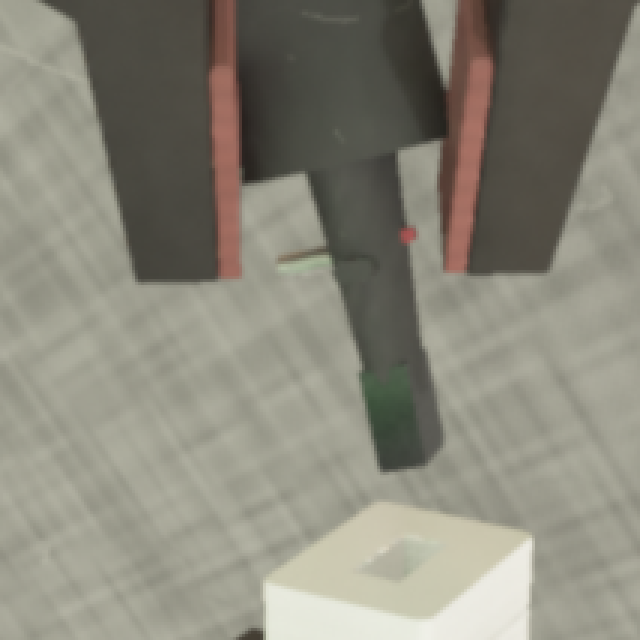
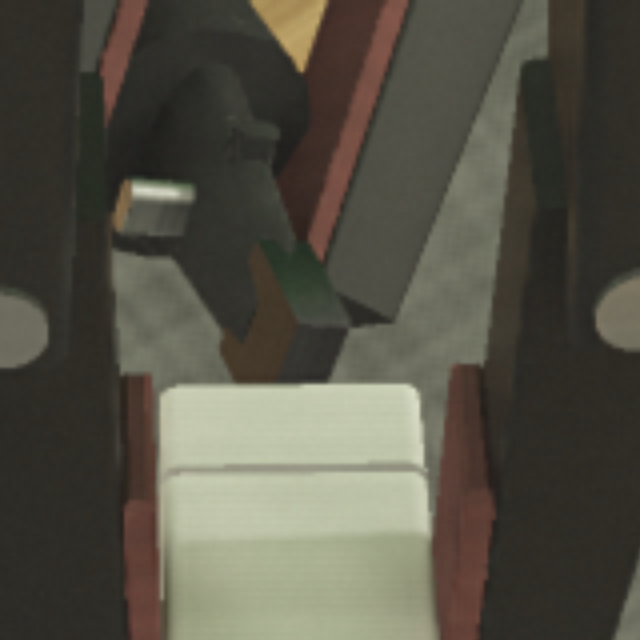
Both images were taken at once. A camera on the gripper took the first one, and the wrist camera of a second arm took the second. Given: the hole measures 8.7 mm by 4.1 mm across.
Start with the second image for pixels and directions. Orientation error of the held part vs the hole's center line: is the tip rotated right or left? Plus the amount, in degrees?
16° right
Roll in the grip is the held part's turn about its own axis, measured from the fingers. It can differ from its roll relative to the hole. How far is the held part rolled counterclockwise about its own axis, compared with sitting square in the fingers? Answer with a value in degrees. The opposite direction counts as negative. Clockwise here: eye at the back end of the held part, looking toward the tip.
-16
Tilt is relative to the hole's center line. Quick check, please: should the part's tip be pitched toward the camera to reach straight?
No
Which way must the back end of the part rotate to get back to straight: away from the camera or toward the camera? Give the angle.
Toward the camera, 2°
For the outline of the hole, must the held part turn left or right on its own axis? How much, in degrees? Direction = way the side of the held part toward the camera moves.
18° left
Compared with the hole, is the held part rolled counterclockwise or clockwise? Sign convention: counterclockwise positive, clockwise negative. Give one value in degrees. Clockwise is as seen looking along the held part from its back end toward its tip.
+18
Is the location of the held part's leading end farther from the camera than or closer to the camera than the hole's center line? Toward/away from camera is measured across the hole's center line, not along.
closer
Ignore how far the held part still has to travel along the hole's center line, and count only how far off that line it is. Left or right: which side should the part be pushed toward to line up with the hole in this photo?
left
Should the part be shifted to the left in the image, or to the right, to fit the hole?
It should be shifted to the left.
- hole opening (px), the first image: (401, 557)
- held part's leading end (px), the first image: (413, 458)
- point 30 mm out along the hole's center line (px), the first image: (405, 204)
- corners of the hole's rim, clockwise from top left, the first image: (354, 570), (404, 534), (446, 544), (397, 581)
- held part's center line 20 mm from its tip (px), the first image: (362, 214)
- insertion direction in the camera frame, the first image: [0.03, 0.90, 0.43]
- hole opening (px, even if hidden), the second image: (283, 505)
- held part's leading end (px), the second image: (304, 378)
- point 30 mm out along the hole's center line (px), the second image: (265, 175)
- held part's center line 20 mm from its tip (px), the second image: (209, 187)
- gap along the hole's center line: 9.6 mm
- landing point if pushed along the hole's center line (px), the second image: (310, 490)
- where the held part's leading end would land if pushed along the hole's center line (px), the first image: (411, 566)
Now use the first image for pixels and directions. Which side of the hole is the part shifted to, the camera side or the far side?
The camera side, 1.9 mm.
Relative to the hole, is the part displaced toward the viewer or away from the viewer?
Toward the viewer
